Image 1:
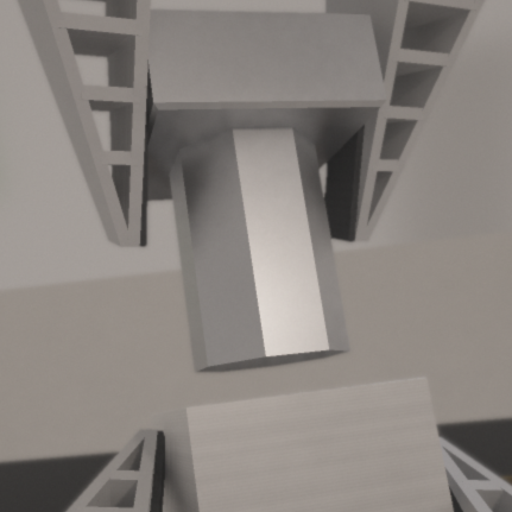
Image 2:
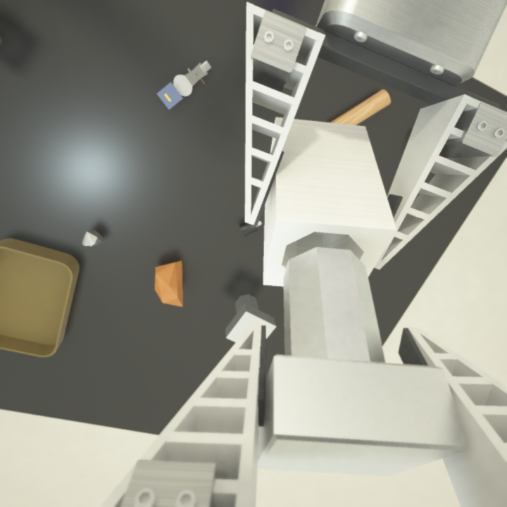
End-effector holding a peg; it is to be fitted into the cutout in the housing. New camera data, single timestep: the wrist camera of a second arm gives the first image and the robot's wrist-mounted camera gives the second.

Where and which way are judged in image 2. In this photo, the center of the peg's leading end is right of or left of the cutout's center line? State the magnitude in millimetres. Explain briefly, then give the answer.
Leading end at (323, 272), cutout at (321, 258)
Gap along the axis ≈ 8.2 mm
Pushed straight in, it lands at (321, 258)
Its miss has a component of 0.3 px right
Scale that way ≈ 2.22 px/mm
Offset = 0.3 / 2.22 = 0.1 mm
Final answer: 0.1 mm right
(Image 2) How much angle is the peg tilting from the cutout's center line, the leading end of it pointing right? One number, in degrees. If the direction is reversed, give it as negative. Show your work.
Leading end at (323, 272)
50 mm back along its center line: (335, 387)
If it were straight, that would be at (336, 387)
The difference has a component of 0.2 px left
At about 2.89 px/mm, that's 0.2 / 2.89 = 0.1 mm
Its tail end leans asin(0.1 / 50) = 0° that way
Final answer: 0
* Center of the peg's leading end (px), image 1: (270, 362)
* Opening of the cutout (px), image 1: (275, 397)
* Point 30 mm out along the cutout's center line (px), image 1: (256, 272)
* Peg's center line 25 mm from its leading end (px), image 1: (255, 258)
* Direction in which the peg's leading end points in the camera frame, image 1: [0.12, 0.98, -0.17]
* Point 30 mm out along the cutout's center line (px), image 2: (327, 316)
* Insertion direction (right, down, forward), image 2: [0.04, -0.78, 0.63]
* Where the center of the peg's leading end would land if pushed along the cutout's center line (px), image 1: (276, 397)
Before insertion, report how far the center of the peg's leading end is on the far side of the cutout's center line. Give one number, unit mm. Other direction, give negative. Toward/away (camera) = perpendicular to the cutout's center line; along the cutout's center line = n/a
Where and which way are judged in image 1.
-0.4
